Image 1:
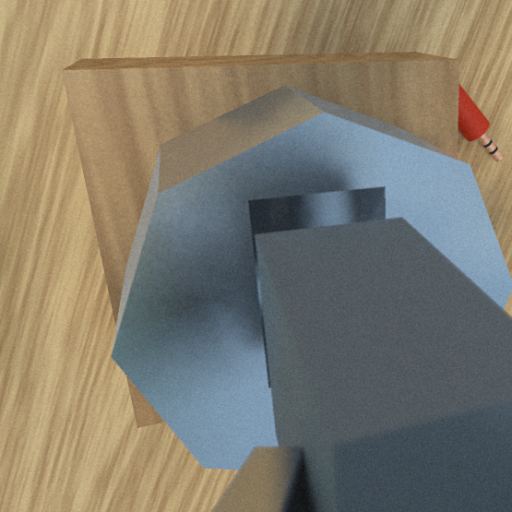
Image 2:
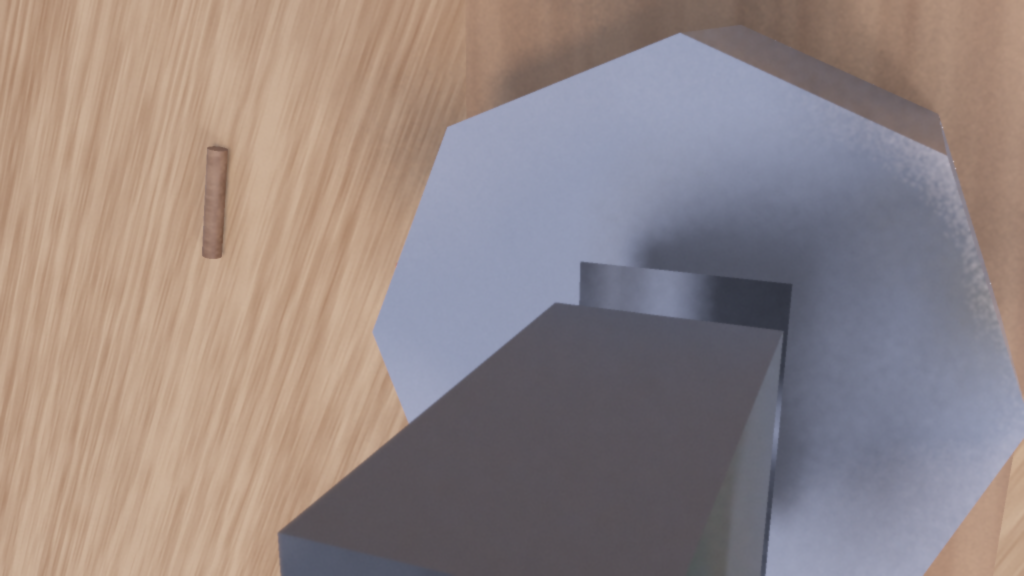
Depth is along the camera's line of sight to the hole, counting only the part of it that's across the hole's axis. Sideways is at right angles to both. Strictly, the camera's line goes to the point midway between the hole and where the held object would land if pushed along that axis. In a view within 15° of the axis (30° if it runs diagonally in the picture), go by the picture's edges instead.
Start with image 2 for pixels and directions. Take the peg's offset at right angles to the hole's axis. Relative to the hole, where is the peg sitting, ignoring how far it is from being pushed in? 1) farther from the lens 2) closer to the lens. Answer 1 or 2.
2
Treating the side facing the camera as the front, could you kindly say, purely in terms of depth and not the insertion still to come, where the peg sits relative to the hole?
In front of it
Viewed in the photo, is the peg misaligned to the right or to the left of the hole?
Right
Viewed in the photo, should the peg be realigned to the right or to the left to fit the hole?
Left
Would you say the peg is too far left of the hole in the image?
No
